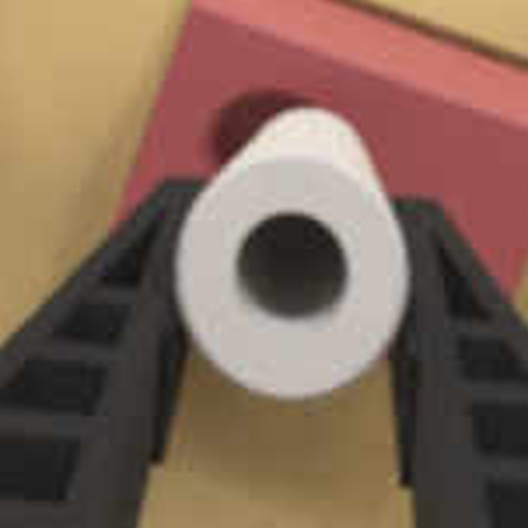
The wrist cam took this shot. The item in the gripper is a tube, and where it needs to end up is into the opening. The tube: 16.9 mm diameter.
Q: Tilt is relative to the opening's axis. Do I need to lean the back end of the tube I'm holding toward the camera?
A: No.
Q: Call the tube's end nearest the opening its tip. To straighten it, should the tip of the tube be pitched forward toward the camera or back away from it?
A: The tip should be pitched forward toward the camera.
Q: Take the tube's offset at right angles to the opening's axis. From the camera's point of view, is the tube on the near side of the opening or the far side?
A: The near side.
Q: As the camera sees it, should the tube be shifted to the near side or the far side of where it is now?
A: the far side
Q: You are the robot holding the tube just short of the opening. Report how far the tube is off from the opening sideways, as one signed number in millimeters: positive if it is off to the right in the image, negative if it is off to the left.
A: +5.7 mm
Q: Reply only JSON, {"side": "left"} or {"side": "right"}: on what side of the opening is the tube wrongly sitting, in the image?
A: {"side": "right"}
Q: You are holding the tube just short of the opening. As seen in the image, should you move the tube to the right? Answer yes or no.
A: No
